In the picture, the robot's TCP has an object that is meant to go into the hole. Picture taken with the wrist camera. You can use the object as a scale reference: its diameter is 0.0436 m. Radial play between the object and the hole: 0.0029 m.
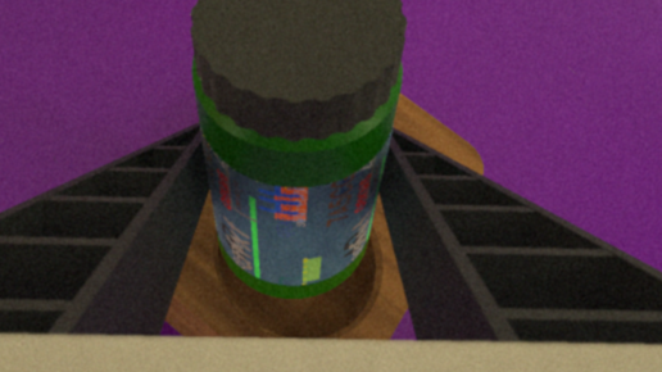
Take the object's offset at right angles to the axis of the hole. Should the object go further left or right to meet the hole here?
right
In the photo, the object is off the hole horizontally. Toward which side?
The left side
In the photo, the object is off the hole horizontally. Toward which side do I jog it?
The right side
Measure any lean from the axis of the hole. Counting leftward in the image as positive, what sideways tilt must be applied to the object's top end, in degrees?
-15°
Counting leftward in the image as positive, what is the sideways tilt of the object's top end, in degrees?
15°
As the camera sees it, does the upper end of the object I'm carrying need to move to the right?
Yes
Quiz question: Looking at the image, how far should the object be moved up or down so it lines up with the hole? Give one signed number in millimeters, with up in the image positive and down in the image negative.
-2.7 mm
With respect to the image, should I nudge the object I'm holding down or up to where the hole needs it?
down
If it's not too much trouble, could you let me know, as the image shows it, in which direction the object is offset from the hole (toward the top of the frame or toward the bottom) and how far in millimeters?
Toward the top of the frame, 2.7 mm
